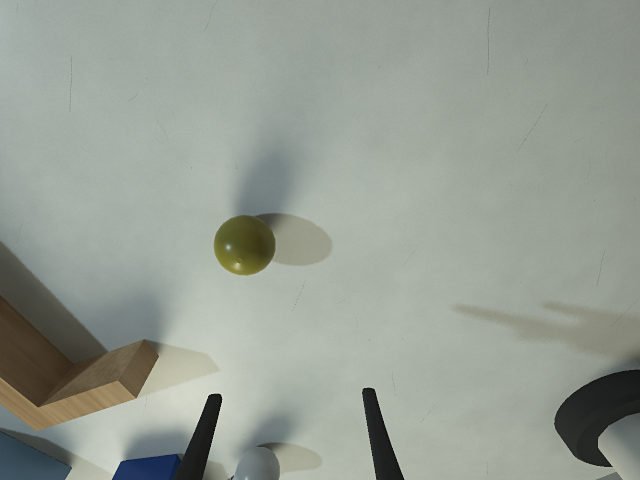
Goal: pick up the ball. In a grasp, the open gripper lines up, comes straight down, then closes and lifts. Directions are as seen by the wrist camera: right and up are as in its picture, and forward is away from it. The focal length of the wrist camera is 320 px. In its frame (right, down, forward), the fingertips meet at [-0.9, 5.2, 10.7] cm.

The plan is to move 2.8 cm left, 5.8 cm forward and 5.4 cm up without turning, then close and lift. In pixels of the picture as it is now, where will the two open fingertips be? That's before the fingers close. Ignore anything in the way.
[202, 237] and [293, 234]

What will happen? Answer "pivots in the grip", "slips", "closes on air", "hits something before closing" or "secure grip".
secure grip
